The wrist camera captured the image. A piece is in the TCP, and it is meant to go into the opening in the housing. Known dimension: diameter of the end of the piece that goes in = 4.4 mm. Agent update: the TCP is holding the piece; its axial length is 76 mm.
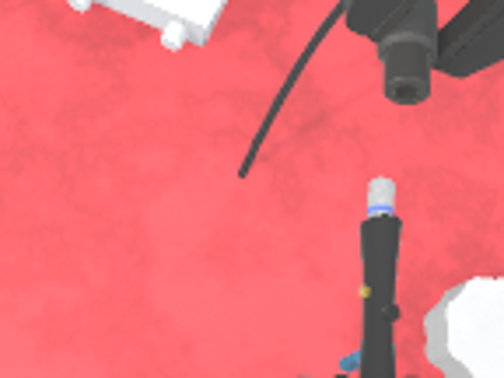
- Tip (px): (381, 183)
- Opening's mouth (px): (406, 92)
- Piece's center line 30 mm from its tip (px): (377, 352)
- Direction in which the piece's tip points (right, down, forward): [0.01, -0.89, 0.46]
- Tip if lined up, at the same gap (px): (405, 200)
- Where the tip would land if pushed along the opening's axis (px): (384, 74)
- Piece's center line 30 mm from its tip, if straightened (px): (377, 352)
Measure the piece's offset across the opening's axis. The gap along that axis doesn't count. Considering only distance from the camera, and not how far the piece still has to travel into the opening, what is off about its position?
It is too close to the camera
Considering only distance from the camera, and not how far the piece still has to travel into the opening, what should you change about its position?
Move it farther from the camera
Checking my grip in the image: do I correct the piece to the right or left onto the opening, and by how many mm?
Right, 4 mm
